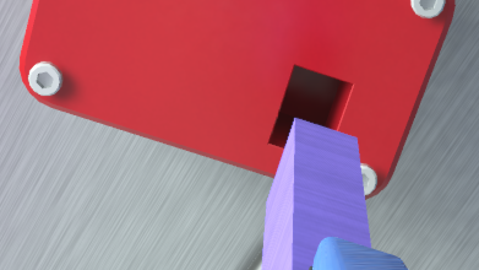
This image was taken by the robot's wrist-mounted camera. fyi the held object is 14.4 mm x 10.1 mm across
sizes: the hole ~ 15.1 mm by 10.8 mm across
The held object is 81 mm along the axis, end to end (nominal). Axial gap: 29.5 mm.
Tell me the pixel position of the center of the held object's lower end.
[311, 169]

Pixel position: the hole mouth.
[310, 114]

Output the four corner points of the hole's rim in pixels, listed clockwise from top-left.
[294, 65], [353, 84], [325, 162], [268, 143]

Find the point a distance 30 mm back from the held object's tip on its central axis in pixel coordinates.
[312, 244]

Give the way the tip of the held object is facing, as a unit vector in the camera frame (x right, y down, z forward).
[-0.01, -0.43, 0.90]

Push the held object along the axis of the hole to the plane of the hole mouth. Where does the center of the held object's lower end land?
[311, 115]
